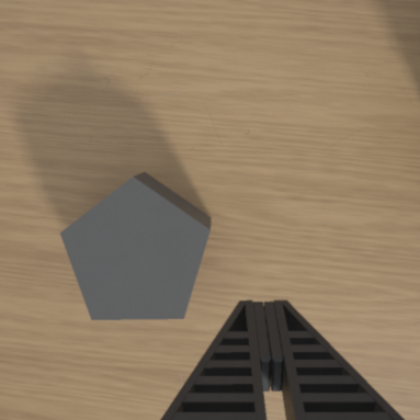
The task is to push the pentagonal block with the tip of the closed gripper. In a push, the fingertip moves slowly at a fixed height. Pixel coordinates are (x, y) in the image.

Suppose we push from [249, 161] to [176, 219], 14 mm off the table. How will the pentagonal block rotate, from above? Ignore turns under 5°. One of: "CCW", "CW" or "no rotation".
no rotation
